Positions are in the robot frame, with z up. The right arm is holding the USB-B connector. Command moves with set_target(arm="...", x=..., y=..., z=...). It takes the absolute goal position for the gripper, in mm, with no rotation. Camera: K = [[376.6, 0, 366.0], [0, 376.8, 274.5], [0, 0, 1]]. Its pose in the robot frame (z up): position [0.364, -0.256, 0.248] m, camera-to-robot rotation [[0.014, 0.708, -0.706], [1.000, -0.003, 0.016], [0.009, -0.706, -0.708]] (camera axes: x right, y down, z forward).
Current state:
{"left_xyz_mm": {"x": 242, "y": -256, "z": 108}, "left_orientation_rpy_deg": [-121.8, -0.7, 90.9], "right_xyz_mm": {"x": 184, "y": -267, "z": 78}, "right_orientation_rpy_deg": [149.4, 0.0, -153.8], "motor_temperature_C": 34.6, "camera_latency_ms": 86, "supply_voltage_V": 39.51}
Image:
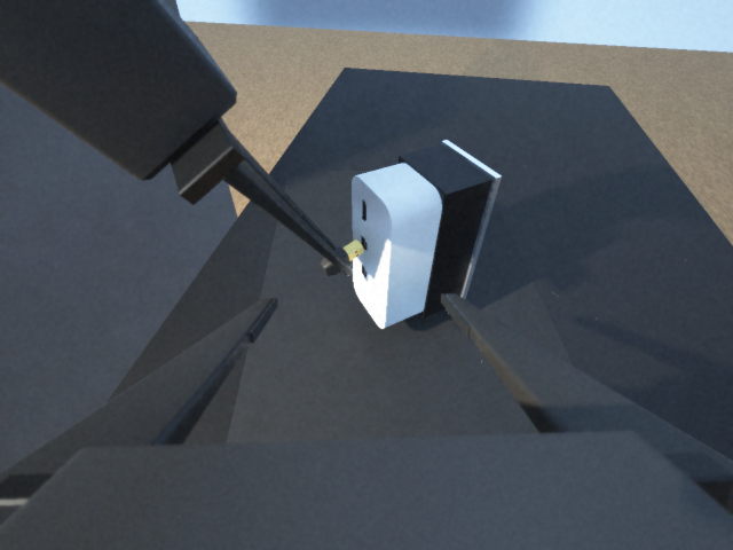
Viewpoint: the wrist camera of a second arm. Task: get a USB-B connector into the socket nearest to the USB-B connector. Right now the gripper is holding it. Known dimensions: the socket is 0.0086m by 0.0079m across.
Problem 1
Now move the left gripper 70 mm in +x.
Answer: set_target(arm="left", x=312, y=-256, z=108)
